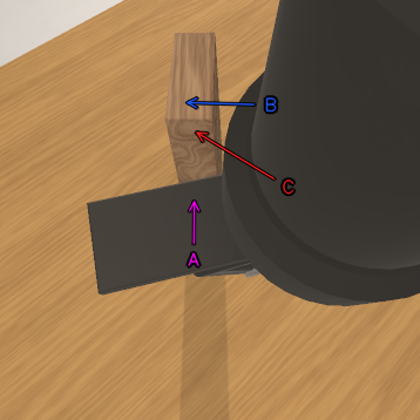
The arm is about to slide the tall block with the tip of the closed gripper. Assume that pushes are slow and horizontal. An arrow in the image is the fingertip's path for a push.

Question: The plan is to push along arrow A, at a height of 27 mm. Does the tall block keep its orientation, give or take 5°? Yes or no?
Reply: Yes
